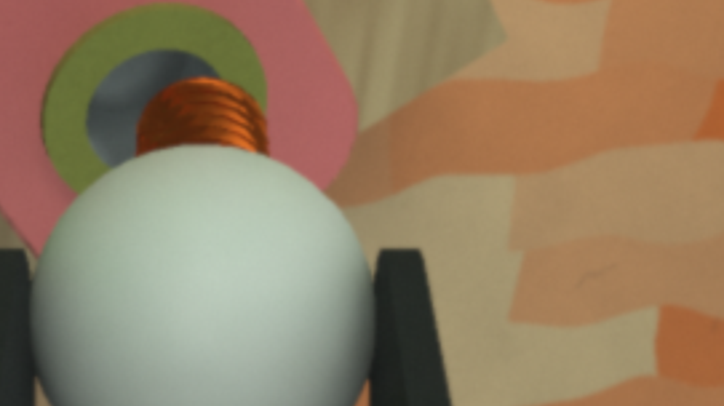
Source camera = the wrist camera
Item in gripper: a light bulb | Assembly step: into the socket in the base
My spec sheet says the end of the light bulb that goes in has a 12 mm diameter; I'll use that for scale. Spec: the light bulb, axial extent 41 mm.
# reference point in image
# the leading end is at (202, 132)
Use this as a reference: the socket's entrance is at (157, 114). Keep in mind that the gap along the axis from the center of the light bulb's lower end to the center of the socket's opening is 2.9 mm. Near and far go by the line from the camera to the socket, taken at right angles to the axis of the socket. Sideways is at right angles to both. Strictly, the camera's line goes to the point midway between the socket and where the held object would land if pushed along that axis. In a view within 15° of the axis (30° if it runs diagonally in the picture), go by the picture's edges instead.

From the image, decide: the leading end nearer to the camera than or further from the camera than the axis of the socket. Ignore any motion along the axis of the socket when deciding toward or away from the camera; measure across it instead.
further

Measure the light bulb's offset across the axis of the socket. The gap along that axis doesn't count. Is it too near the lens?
No

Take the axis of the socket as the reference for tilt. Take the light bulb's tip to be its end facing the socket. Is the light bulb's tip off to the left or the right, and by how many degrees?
The right, 15°

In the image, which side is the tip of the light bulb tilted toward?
Right

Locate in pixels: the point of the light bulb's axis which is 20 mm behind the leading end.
(202, 263)

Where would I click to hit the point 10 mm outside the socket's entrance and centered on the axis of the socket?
(187, 172)

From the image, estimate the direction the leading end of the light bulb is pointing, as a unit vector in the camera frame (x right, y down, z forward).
[0.00, -0.63, 0.78]

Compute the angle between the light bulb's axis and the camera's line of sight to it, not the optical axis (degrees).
32

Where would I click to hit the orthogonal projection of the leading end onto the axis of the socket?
(165, 130)

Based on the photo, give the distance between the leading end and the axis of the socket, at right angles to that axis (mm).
3
